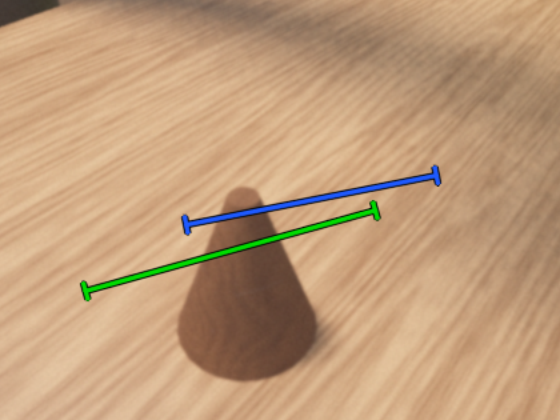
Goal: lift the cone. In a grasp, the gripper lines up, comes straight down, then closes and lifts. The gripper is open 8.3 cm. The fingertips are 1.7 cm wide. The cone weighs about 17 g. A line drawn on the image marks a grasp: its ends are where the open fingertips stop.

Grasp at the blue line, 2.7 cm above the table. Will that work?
No.
